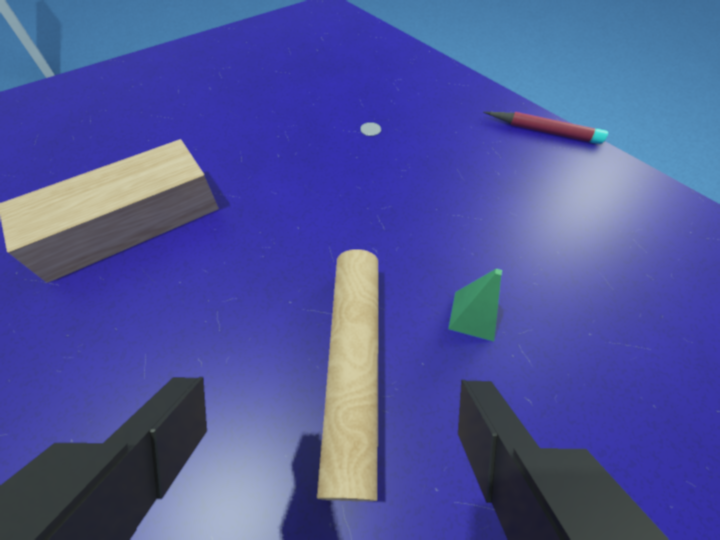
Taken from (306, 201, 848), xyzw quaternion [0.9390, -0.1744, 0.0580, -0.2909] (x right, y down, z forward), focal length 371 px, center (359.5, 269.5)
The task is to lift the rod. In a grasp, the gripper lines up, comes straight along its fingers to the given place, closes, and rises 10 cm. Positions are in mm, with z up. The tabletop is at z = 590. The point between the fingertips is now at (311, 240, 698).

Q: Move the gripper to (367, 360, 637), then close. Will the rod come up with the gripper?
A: No

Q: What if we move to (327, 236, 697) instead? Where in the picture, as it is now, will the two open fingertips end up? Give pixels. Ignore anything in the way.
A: (248, 399) and (497, 402)

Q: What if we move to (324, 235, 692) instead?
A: (245, 407) and (489, 410)

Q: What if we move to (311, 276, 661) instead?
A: (220, 357) and (408, 359)

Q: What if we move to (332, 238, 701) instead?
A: (258, 386) and (509, 389)
